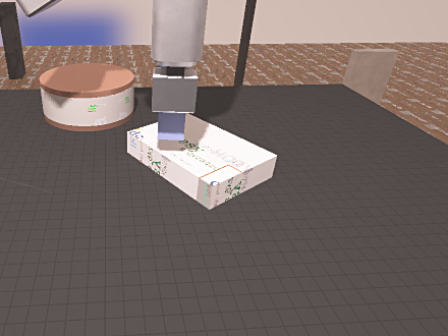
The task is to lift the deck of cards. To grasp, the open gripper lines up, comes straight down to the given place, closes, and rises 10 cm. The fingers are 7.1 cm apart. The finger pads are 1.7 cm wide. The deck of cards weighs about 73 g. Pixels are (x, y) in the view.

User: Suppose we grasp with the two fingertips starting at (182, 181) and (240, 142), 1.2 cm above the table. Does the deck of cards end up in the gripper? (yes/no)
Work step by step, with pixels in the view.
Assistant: Way in: clear.
The fingers overlap it by 0.6 cm from their tips.
Width at the pads: 6.4 cm
Once gripped, the pads press on it about 10° from head-on.
Weight: about 73 g
Center of mass: (196, 153), 1.7 cm horizontally from the middle of where it's gripped
The pads can hold that.
Answer: yes
